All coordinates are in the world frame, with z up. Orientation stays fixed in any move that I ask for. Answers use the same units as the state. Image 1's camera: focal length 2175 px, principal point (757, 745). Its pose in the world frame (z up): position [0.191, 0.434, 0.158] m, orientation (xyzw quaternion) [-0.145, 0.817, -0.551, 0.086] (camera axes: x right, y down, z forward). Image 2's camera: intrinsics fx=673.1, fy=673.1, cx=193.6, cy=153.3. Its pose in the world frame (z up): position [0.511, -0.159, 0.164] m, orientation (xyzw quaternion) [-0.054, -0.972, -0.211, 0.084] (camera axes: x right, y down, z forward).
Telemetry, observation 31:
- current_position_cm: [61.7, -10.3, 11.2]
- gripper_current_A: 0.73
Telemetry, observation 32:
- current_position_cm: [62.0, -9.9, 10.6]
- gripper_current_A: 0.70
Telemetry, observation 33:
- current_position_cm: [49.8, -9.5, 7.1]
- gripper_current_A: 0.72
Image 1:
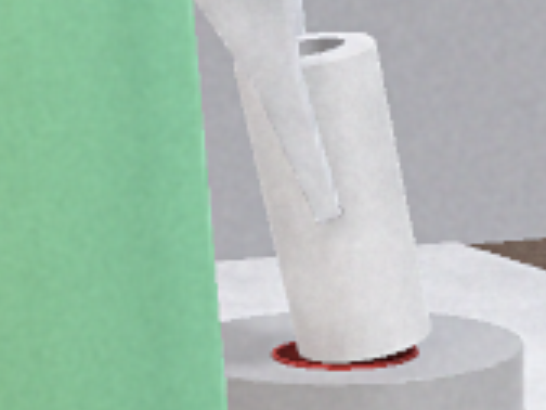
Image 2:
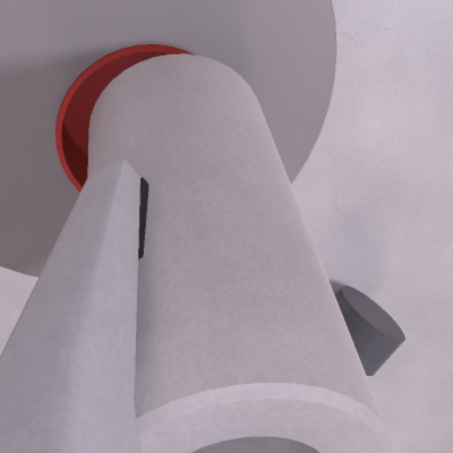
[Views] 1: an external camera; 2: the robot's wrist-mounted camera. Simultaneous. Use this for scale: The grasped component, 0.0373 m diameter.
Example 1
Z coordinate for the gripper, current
7.1 cm
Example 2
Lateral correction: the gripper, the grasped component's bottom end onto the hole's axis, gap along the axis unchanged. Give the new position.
[50.4, -9.4, 7.1]
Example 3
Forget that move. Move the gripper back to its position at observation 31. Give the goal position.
[61.7, -10.3, 11.2]
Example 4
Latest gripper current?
0.72 A
